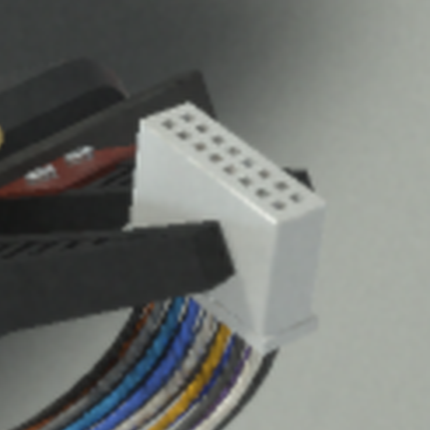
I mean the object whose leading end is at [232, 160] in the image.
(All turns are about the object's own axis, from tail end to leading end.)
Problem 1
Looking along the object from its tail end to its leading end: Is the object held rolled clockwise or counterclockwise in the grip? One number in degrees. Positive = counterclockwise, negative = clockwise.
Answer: 9

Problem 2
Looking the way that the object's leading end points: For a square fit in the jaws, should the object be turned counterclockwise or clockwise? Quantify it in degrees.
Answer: clockwise, 9°
